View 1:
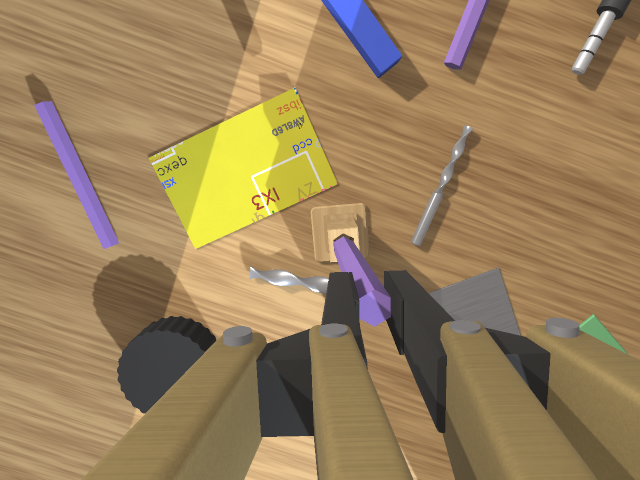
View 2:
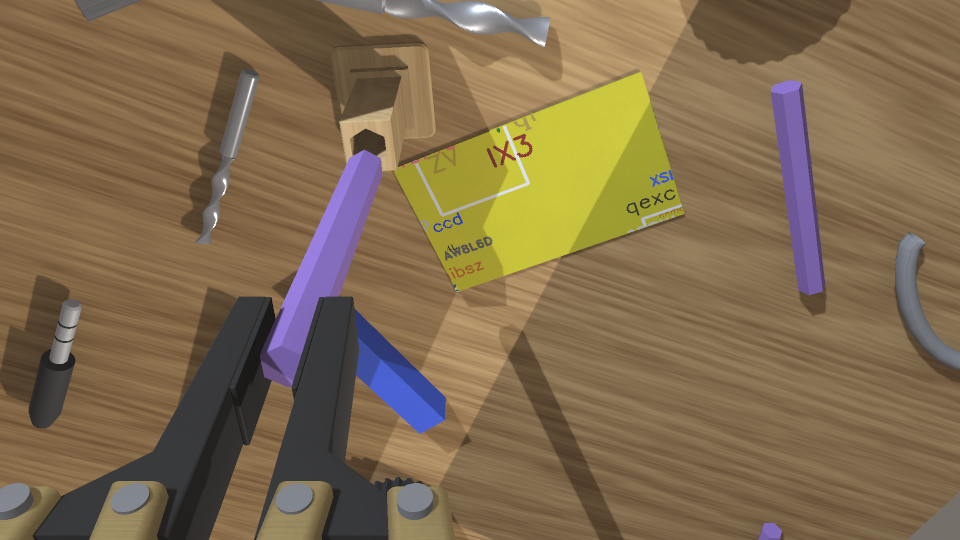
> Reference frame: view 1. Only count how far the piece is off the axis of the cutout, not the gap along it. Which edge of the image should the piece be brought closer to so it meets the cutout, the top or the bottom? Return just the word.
bottom
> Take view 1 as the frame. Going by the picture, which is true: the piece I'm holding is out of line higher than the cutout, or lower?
higher
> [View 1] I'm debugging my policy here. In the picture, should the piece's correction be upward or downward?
Downward
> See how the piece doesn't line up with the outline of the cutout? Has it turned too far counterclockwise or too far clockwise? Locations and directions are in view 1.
clockwise
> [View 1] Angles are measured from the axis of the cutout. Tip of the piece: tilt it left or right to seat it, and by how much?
Right by 3°
